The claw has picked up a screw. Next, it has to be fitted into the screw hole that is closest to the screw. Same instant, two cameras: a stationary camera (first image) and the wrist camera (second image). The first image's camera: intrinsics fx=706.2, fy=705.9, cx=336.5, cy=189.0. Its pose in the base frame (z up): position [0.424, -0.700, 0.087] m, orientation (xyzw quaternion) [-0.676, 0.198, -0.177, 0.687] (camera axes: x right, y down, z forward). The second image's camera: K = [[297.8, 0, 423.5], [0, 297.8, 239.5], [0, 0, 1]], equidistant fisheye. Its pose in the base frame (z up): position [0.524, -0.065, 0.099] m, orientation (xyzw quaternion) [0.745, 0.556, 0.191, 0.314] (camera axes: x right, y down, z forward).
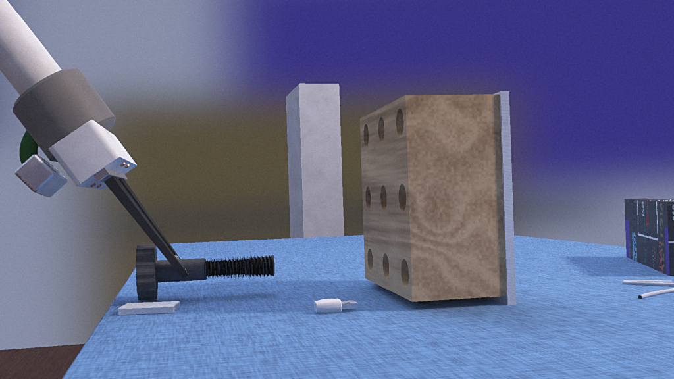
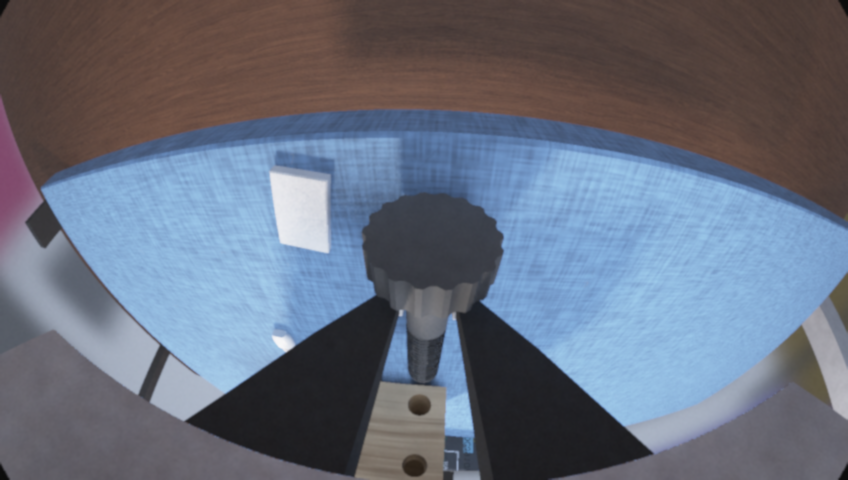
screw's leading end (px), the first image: [273, 265]
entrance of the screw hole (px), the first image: [370, 260]
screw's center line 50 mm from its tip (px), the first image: [217, 268]
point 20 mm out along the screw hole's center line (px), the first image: [348, 261]
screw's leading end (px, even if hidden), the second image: [423, 369]
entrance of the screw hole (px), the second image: [419, 404]
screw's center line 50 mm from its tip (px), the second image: [425, 332]
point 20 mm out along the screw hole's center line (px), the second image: [420, 399]
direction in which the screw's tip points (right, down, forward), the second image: [-0.03, 0.73, 0.68]
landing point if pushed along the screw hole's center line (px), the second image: [419, 404]
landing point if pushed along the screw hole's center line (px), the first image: [370, 260]
